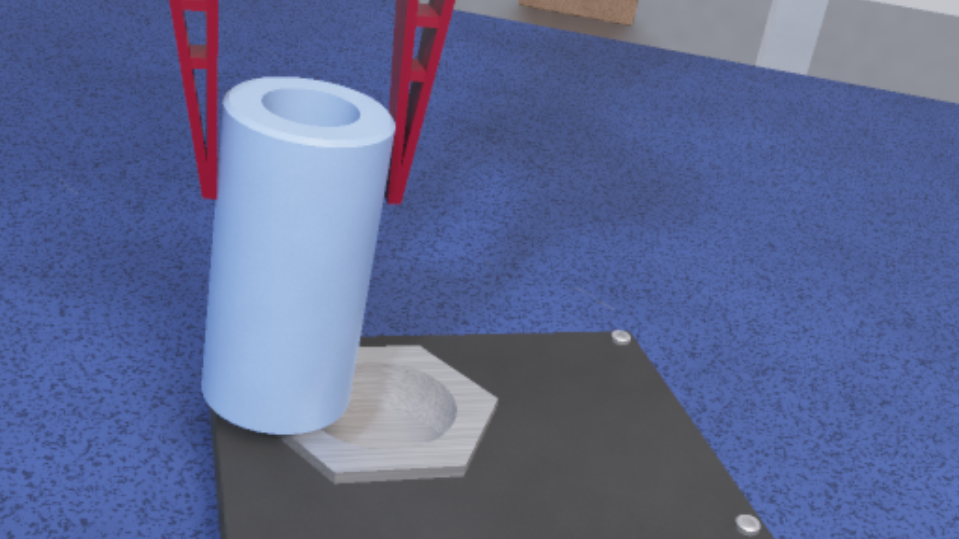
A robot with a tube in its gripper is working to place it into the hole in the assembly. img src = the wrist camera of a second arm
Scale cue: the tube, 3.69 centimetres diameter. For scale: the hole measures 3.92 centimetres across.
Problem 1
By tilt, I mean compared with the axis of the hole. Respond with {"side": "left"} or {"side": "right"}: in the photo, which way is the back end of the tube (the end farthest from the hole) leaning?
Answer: {"side": "right"}
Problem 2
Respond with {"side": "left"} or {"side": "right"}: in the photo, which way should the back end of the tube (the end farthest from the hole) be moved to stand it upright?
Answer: {"side": "left"}
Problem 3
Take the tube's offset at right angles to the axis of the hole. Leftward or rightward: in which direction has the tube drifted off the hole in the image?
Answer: Leftward
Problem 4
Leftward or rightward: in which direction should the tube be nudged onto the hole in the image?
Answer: Rightward
